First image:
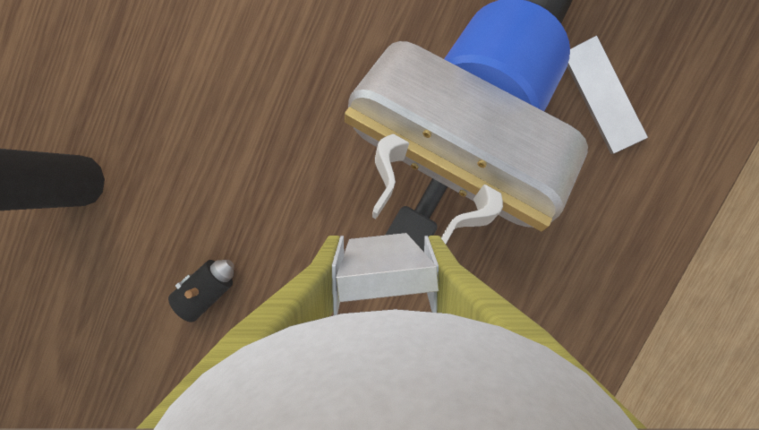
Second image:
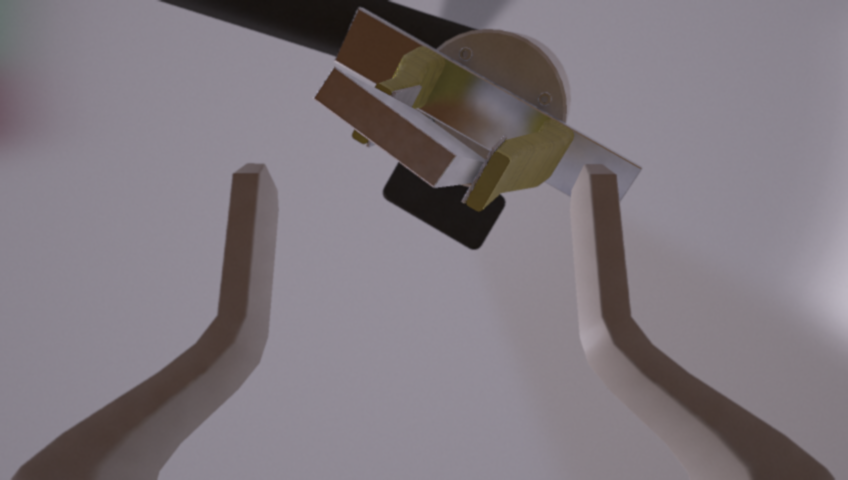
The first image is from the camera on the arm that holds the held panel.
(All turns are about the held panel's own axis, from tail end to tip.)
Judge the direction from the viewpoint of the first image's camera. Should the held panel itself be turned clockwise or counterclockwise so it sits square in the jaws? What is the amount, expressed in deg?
6° clockwise
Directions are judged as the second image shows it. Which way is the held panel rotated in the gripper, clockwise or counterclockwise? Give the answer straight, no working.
clockwise
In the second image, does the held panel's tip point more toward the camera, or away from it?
toward
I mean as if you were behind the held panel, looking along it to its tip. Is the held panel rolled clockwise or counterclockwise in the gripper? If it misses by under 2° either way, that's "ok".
counterclockwise
